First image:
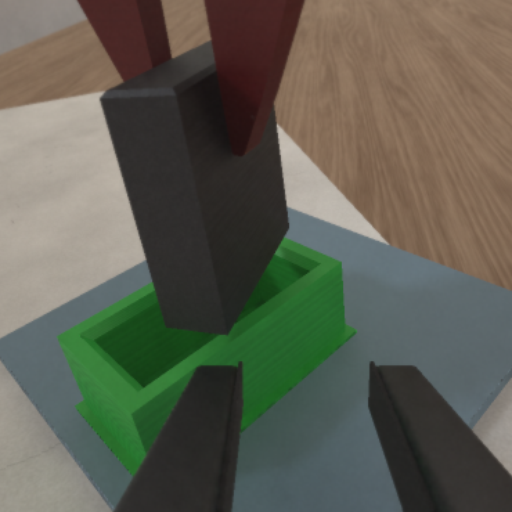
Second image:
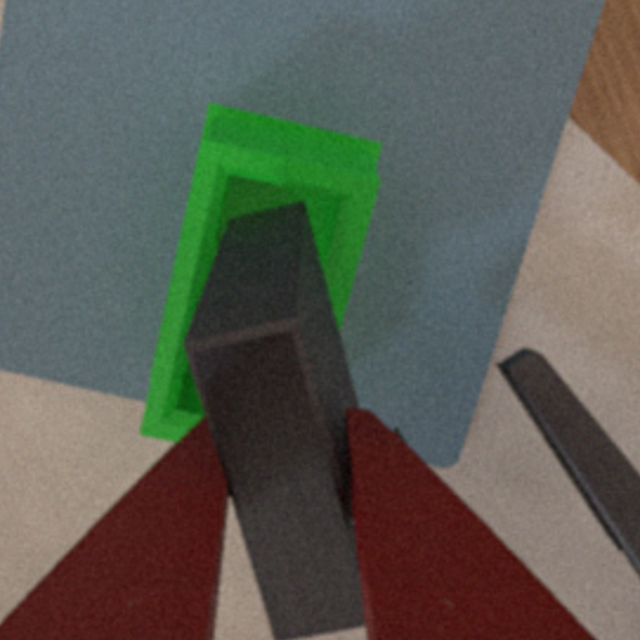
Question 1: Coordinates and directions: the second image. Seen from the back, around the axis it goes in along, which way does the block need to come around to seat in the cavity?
Clockwise
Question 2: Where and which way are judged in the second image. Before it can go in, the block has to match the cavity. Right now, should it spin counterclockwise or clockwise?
clockwise
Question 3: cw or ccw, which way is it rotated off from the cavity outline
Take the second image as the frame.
ccw
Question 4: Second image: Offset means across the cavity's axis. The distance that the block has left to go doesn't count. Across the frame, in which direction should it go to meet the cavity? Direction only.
left
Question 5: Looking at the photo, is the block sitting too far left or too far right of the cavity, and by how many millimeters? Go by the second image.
Too far right, 7.1 mm
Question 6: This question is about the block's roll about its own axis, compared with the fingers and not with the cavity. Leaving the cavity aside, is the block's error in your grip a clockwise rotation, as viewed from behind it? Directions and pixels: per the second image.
No
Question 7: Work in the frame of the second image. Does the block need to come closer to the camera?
No.
